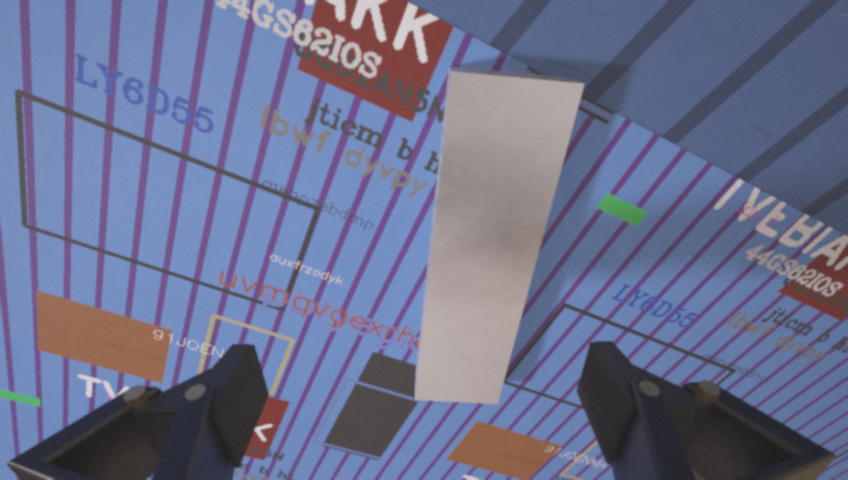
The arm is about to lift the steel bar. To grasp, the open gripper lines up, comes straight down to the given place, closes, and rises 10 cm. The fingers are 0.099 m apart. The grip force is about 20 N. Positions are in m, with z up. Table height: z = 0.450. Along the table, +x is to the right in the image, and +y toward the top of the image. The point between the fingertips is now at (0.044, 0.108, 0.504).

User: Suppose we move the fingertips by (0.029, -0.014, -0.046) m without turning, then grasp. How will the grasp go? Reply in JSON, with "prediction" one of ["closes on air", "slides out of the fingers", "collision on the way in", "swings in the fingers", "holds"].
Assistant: {"prediction": "holds"}

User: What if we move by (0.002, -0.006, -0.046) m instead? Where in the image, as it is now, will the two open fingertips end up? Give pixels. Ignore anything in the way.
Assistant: (308, 293) and (543, 291)

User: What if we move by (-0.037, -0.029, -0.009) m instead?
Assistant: (185, 408) and (456, 406)

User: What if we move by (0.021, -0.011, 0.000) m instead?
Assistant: (335, 394) and (640, 391)
